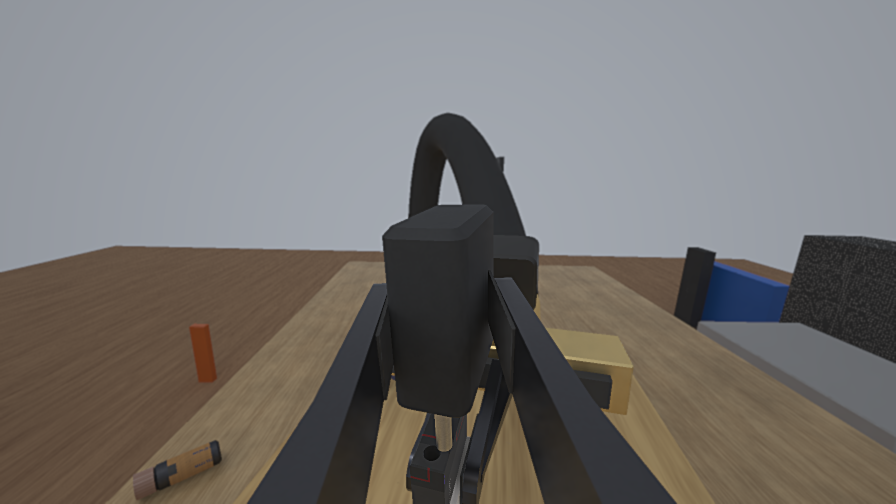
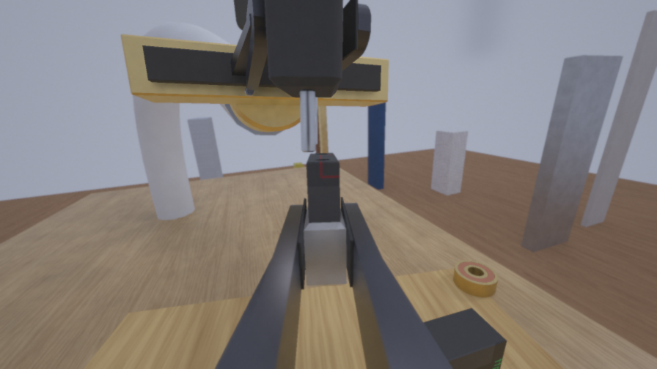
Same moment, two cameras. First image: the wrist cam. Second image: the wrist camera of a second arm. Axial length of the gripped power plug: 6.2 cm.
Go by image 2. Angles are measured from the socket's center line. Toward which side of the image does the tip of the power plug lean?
Left

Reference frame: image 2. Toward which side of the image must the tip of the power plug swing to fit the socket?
Right

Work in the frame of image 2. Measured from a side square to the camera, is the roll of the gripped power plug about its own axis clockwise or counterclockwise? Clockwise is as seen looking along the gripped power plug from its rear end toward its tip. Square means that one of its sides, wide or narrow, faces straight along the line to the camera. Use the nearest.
Clockwise

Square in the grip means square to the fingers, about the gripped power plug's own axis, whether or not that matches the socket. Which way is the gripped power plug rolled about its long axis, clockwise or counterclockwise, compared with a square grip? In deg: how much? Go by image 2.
19° clockwise

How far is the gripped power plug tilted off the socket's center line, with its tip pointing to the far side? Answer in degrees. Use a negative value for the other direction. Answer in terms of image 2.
3

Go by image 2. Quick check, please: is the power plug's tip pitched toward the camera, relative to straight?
No

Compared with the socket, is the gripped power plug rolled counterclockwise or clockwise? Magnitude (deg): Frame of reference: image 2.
1° clockwise

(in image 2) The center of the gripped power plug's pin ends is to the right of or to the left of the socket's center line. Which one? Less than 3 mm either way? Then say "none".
Left

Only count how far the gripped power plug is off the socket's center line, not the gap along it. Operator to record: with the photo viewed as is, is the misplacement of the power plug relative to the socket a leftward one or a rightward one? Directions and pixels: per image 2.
Leftward
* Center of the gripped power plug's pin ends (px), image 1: [453, 420]
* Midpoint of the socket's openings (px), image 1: [441, 425]
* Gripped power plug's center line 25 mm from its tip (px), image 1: [451, 345]
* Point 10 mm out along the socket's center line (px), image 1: [440, 399]
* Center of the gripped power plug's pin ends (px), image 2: [310, 147]
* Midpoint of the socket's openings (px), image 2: [322, 156]
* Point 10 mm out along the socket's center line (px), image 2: [321, 126]
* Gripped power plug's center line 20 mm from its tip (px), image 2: [309, 84]
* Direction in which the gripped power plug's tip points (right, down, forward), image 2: [0.00, 0.96, 0.26]
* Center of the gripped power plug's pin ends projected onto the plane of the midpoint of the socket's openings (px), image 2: [310, 156]
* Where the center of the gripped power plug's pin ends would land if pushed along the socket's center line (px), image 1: [454, 428]

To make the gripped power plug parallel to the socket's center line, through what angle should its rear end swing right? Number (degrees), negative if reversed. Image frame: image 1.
1
